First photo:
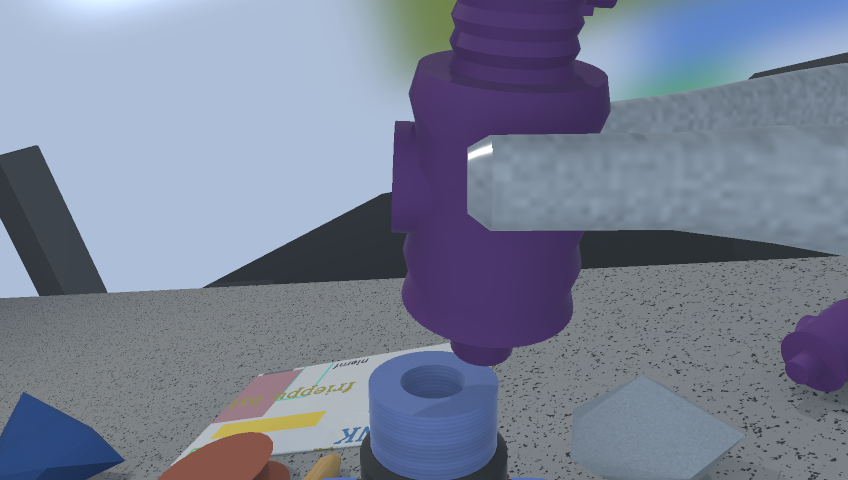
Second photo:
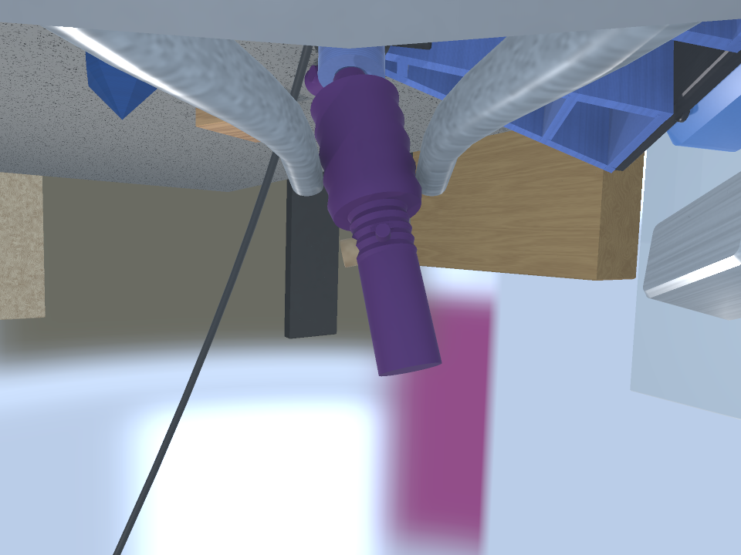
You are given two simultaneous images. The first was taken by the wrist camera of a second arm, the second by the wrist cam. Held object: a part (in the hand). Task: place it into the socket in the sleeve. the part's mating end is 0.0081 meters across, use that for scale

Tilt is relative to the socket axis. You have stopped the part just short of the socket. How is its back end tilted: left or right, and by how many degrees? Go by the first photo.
Right, 3.7°
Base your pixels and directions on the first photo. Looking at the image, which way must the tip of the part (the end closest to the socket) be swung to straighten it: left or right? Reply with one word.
right
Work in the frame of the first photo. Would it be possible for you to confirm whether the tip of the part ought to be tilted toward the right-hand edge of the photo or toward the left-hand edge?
It ought to be tilted toward the right-hand edge.
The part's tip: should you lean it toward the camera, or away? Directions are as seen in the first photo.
toward
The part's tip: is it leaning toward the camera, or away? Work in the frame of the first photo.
away
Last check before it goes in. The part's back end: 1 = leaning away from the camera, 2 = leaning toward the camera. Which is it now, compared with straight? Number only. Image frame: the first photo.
2
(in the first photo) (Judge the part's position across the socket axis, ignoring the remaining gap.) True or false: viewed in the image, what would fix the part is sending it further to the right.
False
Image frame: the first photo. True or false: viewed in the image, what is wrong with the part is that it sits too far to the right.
True
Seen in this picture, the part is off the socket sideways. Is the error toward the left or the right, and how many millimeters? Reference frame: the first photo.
Toward the right, 6.3 mm
